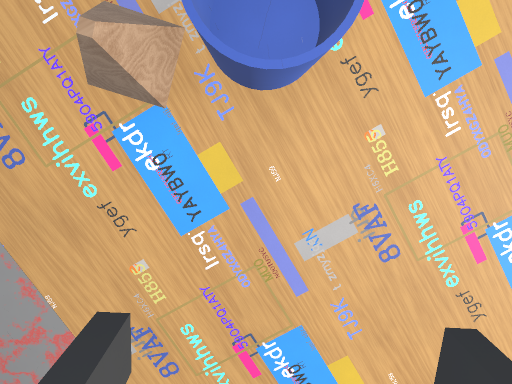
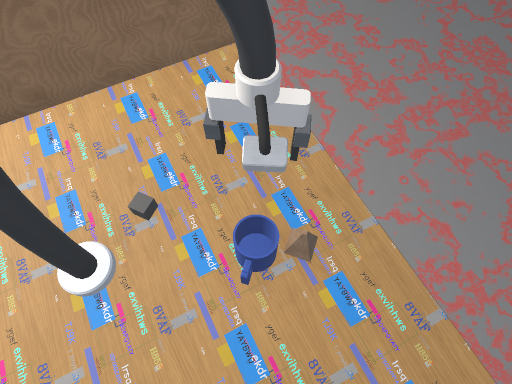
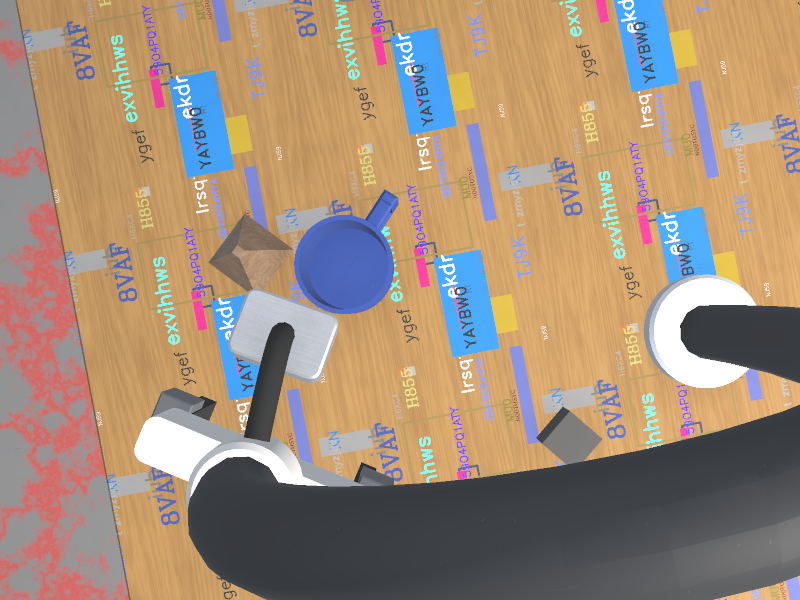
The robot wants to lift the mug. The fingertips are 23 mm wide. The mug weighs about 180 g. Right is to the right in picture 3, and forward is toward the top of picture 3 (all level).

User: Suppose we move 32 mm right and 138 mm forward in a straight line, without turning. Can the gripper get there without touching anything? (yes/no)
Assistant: yes
